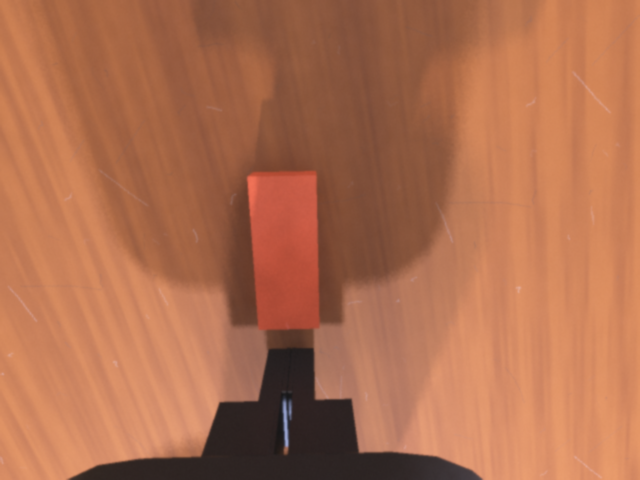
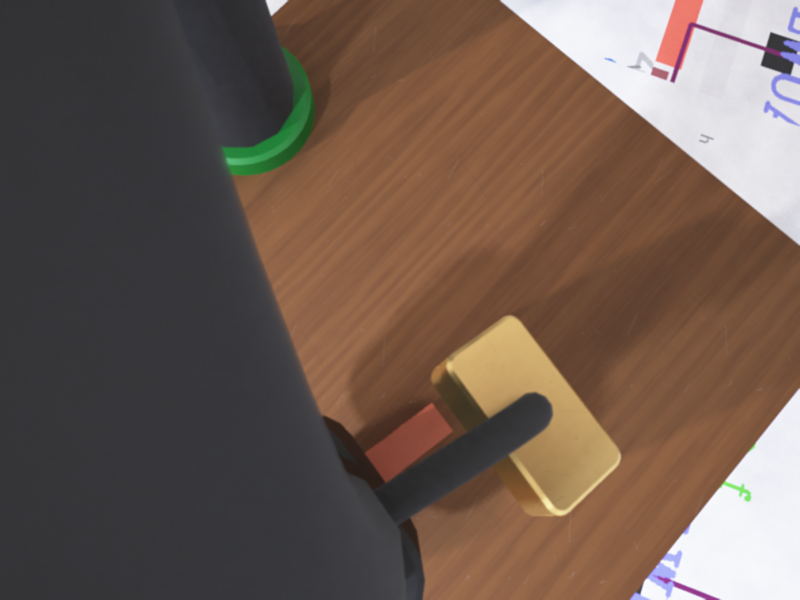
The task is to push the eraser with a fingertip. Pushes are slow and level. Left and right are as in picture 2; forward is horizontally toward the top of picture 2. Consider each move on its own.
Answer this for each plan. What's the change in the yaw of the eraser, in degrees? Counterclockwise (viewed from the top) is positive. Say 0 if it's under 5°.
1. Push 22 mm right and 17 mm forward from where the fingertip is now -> 0
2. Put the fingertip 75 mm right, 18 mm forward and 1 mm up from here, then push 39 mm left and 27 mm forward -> 54
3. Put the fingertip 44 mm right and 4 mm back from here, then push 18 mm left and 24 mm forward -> -31
